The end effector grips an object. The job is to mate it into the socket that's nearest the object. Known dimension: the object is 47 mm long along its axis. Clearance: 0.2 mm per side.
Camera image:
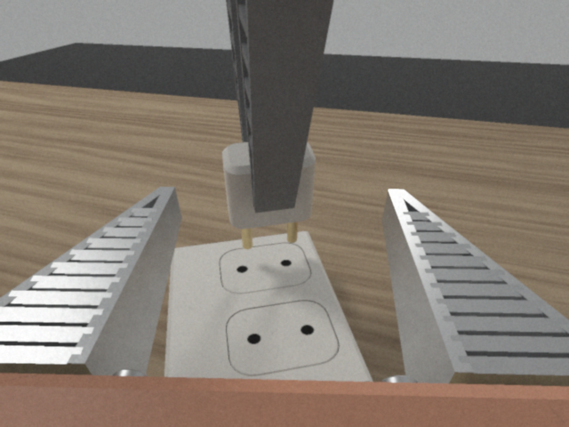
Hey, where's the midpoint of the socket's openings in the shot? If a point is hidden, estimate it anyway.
(264, 266)

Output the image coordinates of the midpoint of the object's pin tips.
(270, 243)

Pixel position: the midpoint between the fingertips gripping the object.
(268, 187)

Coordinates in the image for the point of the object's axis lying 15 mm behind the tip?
(269, 217)

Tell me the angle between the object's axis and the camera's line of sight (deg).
43 deg

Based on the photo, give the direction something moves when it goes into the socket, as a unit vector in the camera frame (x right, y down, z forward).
[0.02, 0.85, 0.53]

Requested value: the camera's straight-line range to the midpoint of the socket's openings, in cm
18.0 cm

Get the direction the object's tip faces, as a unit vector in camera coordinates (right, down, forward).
[-0.01, 0.73, 0.68]

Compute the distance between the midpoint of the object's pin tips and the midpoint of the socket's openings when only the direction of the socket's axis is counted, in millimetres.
9.4 mm

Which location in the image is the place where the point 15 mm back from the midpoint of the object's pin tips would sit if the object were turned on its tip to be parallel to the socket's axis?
(268, 213)

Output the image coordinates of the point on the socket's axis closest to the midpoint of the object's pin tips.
(263, 248)

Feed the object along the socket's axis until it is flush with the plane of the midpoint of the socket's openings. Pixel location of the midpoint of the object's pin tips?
(270, 260)

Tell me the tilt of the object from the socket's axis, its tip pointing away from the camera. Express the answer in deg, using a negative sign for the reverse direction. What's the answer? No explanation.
11

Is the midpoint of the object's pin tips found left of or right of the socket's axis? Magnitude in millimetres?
right, 3.0 mm

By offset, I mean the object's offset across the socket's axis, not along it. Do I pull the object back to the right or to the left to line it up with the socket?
left

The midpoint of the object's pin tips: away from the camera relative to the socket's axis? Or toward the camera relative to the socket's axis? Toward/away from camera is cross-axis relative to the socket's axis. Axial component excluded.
away

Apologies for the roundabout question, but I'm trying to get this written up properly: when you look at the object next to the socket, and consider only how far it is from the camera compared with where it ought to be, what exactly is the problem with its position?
It's too far from the camera

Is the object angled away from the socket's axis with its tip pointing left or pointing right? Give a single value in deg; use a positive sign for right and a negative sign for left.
-1

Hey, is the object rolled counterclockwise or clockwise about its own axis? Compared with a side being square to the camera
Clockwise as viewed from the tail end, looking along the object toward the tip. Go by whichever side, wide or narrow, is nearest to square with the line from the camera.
counterclockwise
